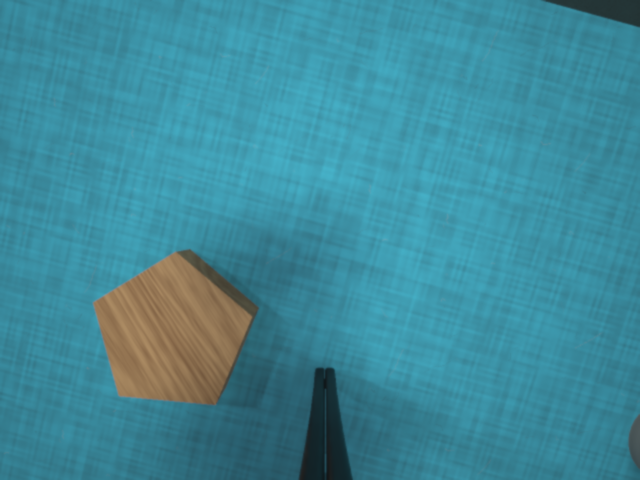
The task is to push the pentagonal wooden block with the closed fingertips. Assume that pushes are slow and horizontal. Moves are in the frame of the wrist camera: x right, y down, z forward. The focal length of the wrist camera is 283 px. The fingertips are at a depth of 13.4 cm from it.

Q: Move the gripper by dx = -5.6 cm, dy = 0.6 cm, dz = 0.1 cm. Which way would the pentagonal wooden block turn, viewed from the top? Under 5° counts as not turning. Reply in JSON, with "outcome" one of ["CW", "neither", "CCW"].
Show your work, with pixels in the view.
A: The push goes from (324, 374) to (208, 385).
In the view, it goes mostly left.
The center of mass is at (178, 329).
The push's line passes below the center of mass.
Pushing left, below the center of mass, turns it clockwise.
Answer: {"outcome": "CW"}

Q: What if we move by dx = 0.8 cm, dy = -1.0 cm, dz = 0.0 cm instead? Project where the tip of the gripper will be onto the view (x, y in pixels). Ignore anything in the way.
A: (342, 352)

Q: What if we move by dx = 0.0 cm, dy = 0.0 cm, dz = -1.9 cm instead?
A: (325, 396)

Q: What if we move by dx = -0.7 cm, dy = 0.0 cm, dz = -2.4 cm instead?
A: (309, 403)

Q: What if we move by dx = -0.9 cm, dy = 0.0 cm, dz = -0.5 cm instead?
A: (304, 379)
